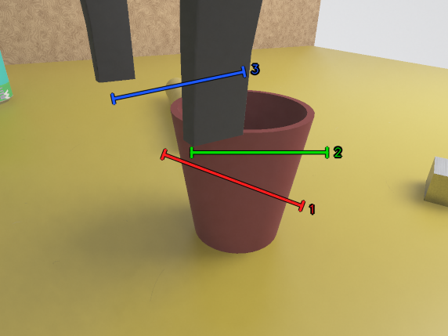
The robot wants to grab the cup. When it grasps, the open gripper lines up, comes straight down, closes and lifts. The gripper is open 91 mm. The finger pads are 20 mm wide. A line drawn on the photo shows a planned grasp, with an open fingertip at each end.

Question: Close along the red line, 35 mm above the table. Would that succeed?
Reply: Yes.
